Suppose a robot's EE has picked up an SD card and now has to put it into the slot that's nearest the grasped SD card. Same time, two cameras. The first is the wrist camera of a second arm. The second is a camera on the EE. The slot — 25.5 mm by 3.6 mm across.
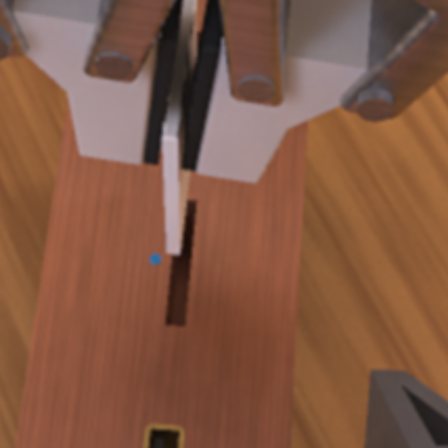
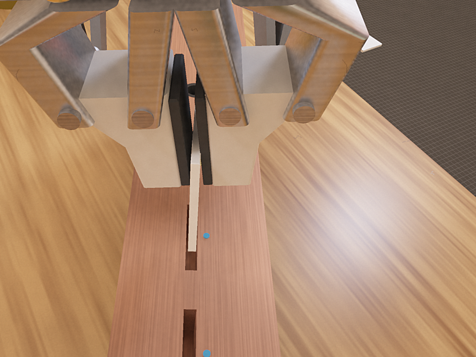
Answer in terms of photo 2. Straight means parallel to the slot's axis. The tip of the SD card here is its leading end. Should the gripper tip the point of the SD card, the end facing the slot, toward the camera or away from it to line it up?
Away from it

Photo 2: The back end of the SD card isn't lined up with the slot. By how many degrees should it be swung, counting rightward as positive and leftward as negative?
+2°

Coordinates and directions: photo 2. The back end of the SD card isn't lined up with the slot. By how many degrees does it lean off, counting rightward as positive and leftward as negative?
-2°

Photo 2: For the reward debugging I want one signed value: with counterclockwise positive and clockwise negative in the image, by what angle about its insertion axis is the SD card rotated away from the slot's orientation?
-2°

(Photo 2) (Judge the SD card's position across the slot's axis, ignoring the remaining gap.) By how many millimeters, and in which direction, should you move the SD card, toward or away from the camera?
4.7 mm away from the camera

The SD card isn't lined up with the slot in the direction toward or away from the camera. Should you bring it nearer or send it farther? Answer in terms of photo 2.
Farther
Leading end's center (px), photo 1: (181,190)
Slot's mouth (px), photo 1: (181,261)
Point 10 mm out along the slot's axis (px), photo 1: (179,230)
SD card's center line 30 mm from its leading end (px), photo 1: (180,73)
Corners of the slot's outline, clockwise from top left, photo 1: (177,199), (197,200), (185,326), (164,325)
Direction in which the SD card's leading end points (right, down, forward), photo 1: [0.01, 0.34, 0.94]
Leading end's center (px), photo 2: (193,217)
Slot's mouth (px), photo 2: (191,235)
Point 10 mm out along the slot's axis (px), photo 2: (193,215)
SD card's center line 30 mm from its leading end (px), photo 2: (197,136)
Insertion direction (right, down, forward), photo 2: [-0.12, 0.69, 0.72]
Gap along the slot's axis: 14.8 mm
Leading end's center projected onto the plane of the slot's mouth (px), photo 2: (191,247)
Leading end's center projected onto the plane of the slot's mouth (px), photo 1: (184,238)
